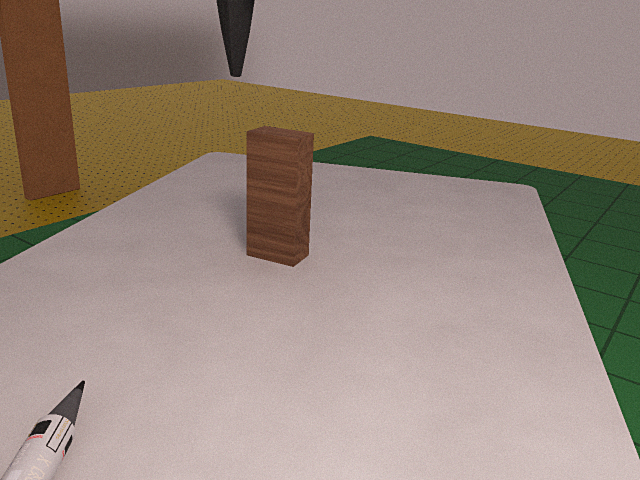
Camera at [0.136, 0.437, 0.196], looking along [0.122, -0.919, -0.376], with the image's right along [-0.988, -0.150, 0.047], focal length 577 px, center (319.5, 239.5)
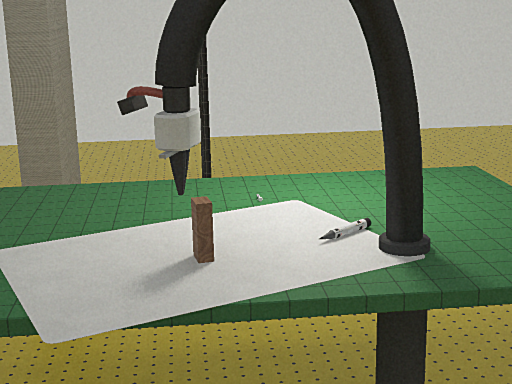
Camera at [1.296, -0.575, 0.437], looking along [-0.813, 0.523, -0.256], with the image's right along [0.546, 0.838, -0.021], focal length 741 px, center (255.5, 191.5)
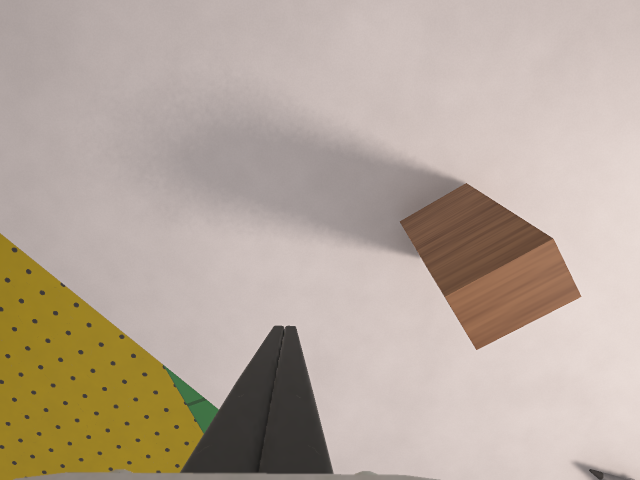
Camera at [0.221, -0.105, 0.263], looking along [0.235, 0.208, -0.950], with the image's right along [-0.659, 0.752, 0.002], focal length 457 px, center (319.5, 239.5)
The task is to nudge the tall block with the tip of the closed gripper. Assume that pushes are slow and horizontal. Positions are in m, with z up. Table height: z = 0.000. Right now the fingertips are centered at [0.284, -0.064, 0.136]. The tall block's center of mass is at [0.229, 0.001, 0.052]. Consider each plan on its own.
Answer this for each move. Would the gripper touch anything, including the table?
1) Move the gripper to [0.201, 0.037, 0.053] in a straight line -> Yes.
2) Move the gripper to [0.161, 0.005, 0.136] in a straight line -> No.
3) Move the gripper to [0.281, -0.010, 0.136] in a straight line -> No.
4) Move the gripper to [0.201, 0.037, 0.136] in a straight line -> No.
